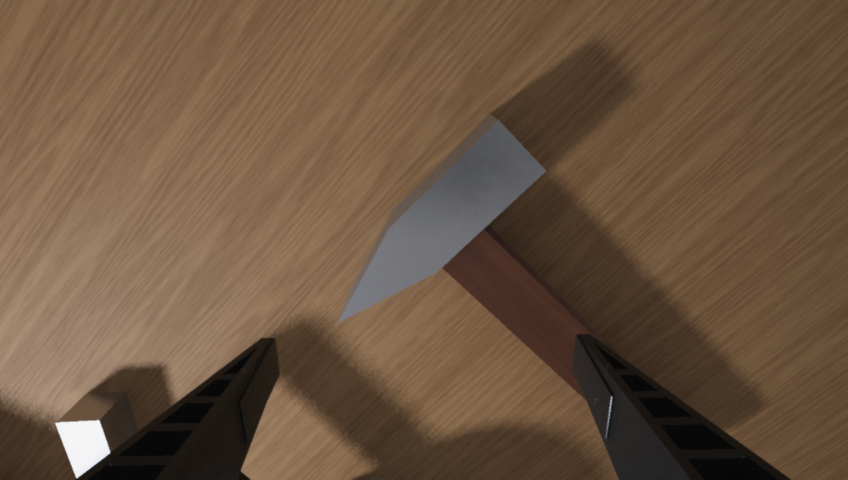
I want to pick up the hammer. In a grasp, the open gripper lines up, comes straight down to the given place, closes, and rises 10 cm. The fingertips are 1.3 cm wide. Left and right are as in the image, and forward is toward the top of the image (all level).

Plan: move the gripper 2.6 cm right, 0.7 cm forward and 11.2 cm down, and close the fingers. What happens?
A finger hits the hammer on the way in.
